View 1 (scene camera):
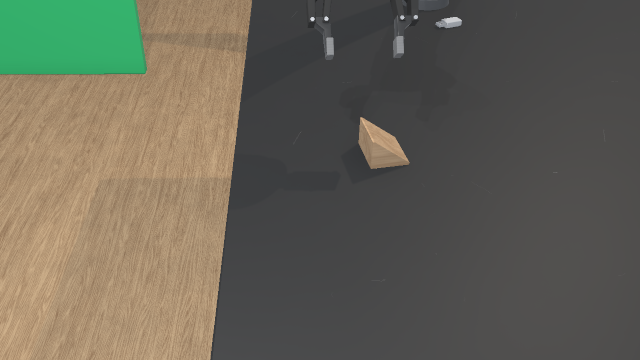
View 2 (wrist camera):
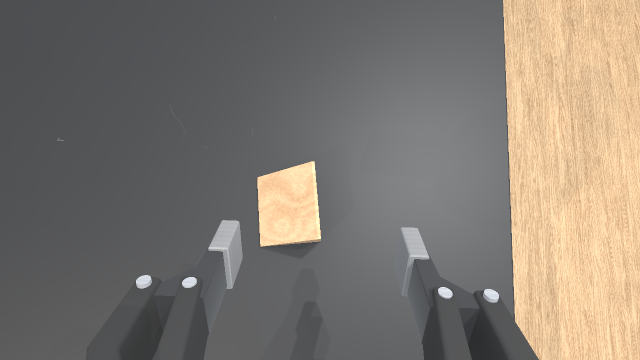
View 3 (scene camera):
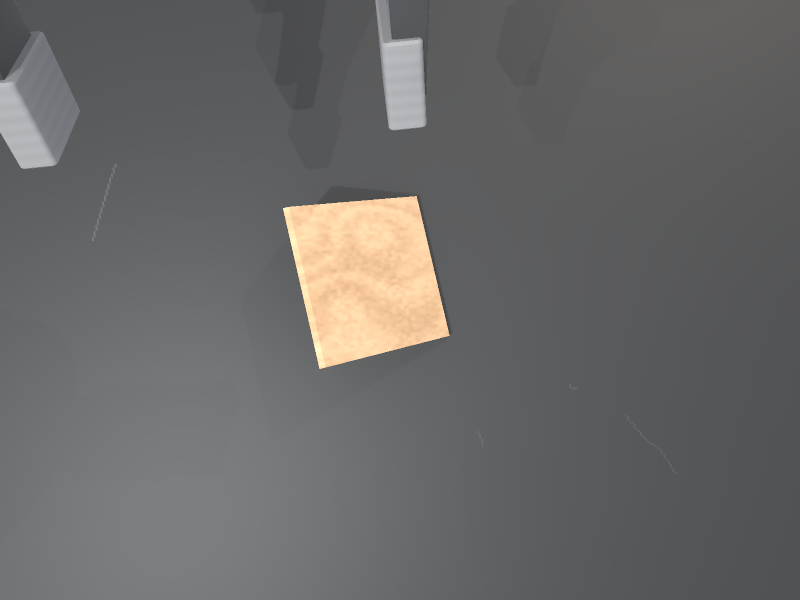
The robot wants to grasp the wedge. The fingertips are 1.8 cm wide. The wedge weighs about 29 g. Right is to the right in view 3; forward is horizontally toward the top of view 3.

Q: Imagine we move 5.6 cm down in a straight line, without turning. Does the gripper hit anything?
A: No.
